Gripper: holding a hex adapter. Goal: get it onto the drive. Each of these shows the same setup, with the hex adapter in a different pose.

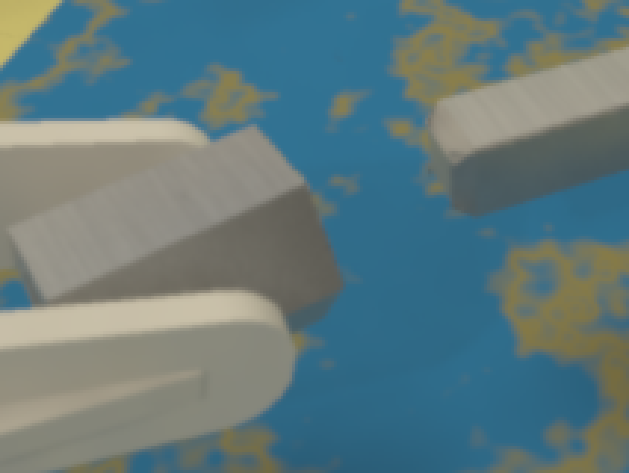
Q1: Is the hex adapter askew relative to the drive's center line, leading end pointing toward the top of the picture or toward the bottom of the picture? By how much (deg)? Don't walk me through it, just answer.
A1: 8.0 deg up
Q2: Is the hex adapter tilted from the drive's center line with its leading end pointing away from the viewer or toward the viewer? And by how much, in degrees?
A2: 8.4 deg away
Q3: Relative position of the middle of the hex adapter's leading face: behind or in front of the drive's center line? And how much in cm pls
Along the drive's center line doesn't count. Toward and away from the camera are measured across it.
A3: 0.3 cm in front
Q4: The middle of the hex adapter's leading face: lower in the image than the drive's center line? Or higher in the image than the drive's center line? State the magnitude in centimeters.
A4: 0.1 cm lower

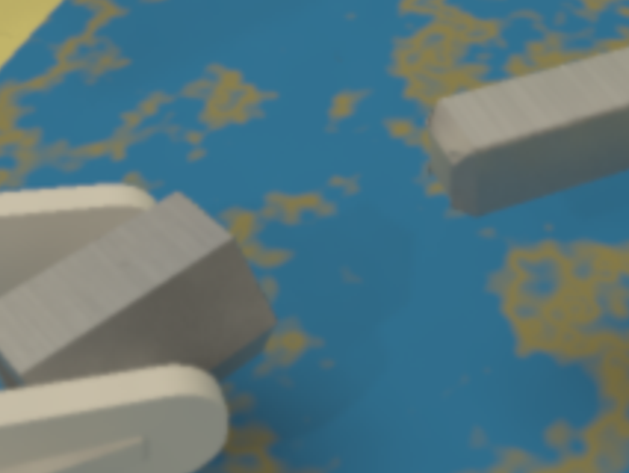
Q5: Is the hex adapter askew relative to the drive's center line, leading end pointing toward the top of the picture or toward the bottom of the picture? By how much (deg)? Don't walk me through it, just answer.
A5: 15.7 deg up
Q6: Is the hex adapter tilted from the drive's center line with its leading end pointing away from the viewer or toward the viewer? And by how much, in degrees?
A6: 13.7 deg away
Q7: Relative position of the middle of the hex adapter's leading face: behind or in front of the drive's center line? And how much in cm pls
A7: 1.2 cm behind
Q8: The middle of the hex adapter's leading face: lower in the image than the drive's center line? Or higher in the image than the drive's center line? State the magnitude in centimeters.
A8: 0.4 cm lower

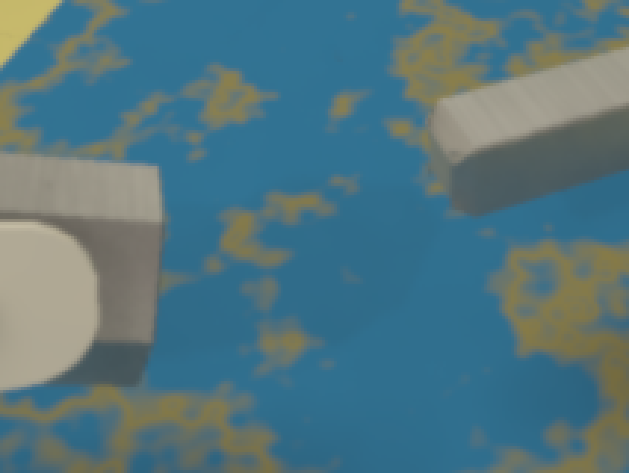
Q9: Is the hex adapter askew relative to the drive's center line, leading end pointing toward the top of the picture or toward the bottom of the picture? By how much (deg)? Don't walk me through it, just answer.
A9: 20.3 deg down
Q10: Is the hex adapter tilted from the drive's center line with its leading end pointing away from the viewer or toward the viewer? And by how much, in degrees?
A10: 5.2 deg away
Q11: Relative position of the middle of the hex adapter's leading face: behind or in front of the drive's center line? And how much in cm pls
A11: 0.3 cm in front
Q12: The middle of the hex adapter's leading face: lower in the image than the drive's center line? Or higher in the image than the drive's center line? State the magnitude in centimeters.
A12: 0.2 cm lower

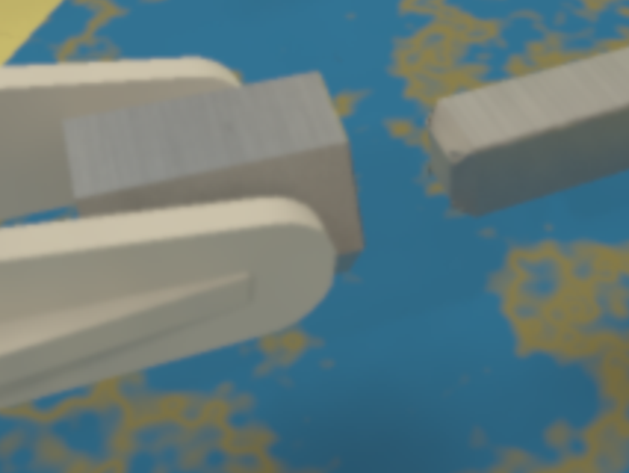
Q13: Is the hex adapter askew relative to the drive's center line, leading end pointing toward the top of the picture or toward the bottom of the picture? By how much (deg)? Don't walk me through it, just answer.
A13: 3.8 deg down
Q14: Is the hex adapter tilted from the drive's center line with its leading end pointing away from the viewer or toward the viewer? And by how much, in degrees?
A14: 0.9 deg toward
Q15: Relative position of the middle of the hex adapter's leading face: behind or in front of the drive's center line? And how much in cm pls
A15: 0.4 cm in front
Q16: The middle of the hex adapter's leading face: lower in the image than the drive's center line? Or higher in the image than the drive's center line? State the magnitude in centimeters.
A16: 0.2 cm higher

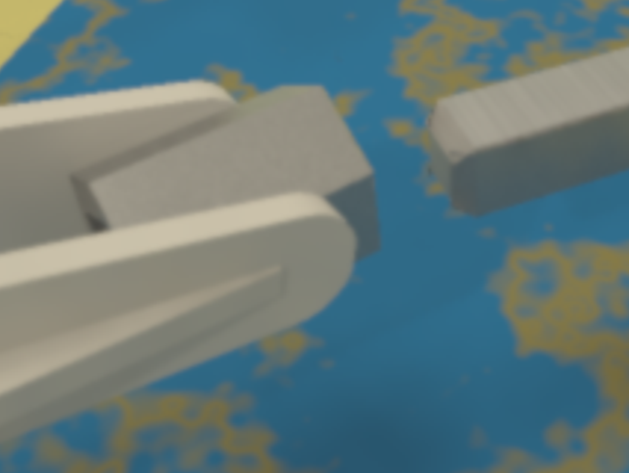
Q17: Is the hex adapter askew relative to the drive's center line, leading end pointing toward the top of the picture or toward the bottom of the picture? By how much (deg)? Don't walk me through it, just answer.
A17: 8.4 deg up
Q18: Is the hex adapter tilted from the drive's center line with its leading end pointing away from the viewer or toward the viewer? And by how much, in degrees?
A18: 8.0 deg away
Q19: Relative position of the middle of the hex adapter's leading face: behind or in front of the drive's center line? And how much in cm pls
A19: 0.2 cm behind
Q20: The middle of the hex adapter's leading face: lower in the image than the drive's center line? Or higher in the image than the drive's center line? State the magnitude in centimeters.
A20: 0.3 cm higher

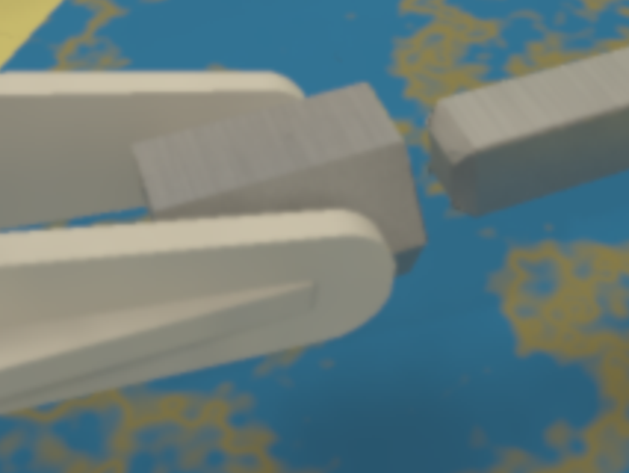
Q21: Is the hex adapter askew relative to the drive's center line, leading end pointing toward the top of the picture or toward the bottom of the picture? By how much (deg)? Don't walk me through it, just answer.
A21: 0.0 deg
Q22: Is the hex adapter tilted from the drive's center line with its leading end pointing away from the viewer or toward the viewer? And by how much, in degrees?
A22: 0.0 deg
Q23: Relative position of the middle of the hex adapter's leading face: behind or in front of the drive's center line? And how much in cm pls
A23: 0.0 cm
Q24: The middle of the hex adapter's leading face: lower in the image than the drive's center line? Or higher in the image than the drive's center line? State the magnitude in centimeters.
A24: 0.0 cm
